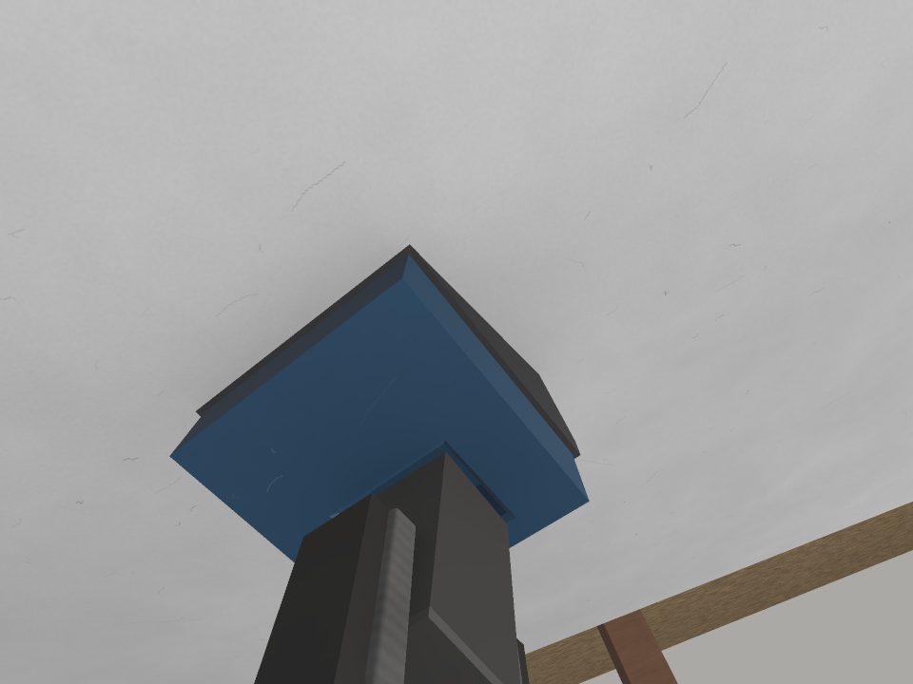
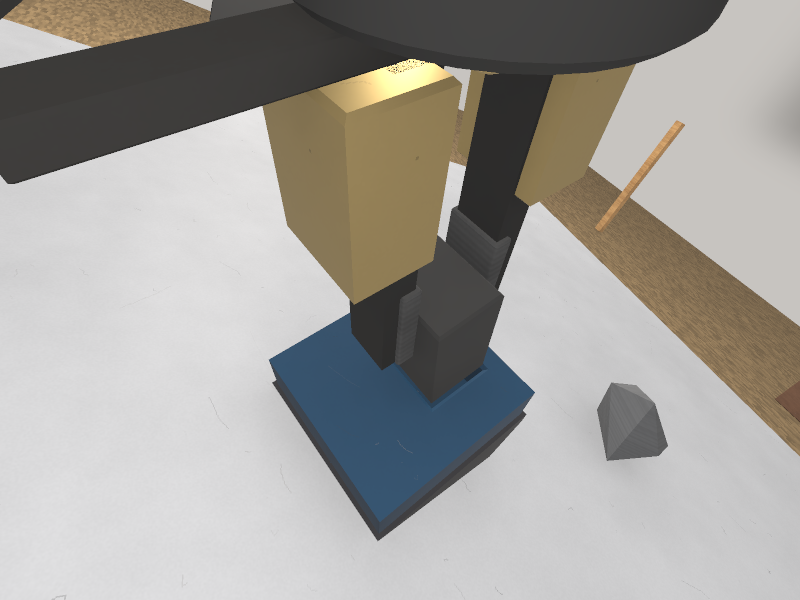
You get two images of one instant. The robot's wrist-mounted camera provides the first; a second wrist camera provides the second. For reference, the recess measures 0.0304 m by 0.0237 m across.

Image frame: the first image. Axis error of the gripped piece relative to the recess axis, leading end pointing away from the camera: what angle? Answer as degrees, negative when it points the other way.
4
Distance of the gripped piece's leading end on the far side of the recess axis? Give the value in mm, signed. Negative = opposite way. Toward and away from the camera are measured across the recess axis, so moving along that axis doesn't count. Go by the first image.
-0.2
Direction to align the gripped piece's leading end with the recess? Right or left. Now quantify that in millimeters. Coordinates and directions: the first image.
left, 0.2 mm
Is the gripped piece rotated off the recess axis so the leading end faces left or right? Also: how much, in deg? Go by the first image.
right, 3°
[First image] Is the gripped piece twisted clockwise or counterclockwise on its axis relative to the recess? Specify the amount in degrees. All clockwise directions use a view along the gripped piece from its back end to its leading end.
clockwise, 1°
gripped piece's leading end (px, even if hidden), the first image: (423, 519)
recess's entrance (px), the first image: (423, 516)
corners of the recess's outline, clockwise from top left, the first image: (338, 517), (443, 447), (507, 516), (404, 578)
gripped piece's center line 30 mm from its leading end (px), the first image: (408, 628)
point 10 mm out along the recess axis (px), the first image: (421, 549)
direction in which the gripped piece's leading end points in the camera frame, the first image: [0.03, -0.33, 0.94]
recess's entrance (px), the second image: (429, 355)
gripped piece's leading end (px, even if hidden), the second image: (429, 353)
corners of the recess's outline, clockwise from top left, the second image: (377, 343), (427, 311), (483, 368), (432, 406)
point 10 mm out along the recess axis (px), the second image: (432, 341)
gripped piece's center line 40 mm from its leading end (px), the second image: (435, 288)
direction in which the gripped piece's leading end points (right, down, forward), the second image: [0.01, 0.56, 0.83]
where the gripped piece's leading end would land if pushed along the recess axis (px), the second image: (429, 355)
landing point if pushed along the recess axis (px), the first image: (424, 516)
